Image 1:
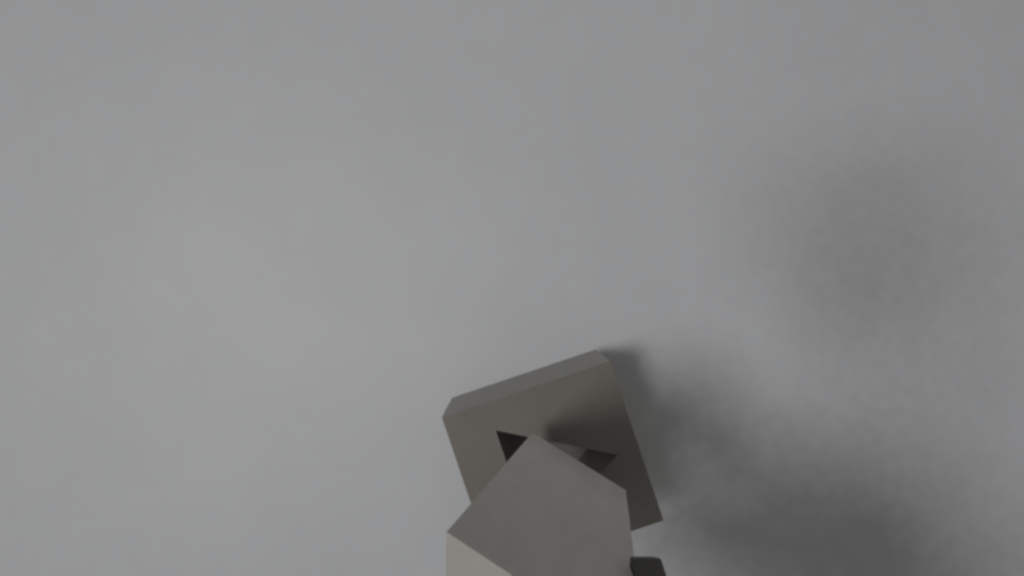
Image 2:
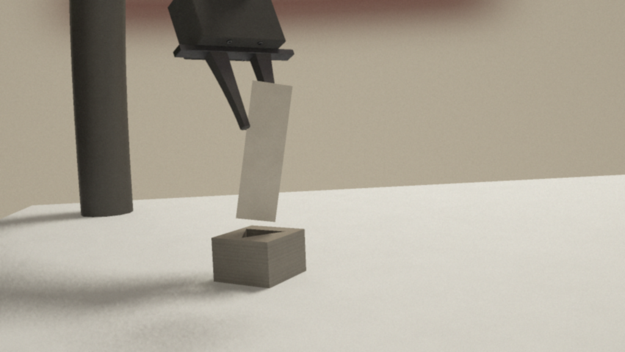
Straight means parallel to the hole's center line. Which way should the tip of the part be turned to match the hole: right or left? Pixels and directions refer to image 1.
Left

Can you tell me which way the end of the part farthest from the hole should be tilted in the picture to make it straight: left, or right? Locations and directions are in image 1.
Right

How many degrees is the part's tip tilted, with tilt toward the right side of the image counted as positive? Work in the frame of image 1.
7°

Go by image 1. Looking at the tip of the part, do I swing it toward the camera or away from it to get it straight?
Toward

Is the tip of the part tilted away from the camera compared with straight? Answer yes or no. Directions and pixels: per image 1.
yes

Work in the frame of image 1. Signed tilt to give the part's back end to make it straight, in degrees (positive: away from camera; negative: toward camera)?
+7°

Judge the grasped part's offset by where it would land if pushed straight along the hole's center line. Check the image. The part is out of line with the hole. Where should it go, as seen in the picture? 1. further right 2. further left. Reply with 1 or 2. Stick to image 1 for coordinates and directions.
2

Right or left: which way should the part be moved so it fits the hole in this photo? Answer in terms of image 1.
left

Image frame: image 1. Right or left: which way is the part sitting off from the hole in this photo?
right

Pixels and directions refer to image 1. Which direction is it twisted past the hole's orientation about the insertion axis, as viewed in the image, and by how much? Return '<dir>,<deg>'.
clockwise,19

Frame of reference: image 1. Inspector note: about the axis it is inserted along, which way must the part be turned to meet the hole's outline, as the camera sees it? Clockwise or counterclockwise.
counterclockwise

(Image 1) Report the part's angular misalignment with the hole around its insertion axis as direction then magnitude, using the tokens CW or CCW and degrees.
CW 19
